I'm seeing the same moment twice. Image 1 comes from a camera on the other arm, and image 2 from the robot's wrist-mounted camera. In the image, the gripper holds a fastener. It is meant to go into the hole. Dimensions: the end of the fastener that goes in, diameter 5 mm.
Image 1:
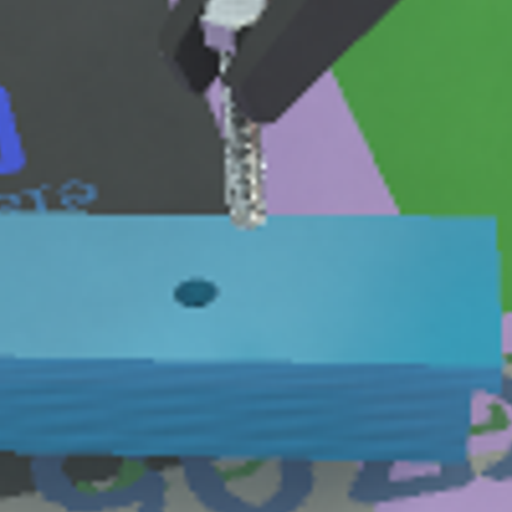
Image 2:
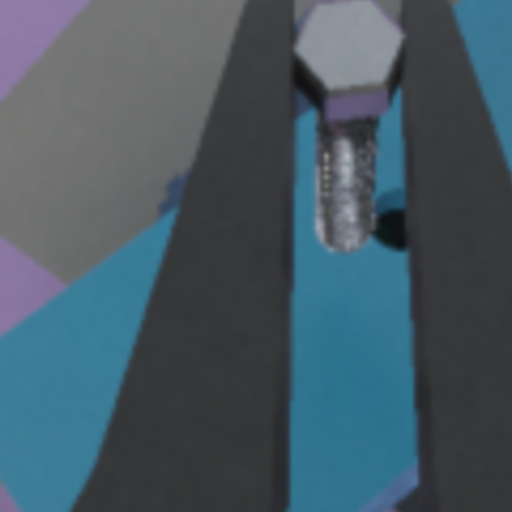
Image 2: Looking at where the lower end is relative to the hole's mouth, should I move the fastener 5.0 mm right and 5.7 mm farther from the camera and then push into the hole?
Yes. It's already straight, so go ahead.

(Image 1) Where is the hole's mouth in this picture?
(195, 293)

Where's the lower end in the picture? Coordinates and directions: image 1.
(247, 219)

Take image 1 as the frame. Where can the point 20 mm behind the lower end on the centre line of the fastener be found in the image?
(240, 95)

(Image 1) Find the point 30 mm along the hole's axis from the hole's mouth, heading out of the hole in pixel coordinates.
(186, 115)

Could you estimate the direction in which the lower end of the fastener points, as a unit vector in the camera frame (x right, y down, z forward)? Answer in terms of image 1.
[0.11, 0.69, 0.72]

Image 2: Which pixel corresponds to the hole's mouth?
(400, 219)

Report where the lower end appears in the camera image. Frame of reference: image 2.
(344, 227)

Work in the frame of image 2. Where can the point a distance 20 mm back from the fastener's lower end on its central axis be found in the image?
(347, 125)

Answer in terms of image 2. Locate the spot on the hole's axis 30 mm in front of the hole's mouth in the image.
(406, 77)

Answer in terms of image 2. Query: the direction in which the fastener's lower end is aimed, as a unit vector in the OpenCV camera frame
[-0.02, 0.59, 0.81]

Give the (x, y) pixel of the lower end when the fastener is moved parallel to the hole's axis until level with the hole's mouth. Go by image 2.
(345, 277)

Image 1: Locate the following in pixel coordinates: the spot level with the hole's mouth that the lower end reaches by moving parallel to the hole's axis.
(249, 288)

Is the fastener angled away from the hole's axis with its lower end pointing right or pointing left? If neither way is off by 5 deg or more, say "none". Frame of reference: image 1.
none
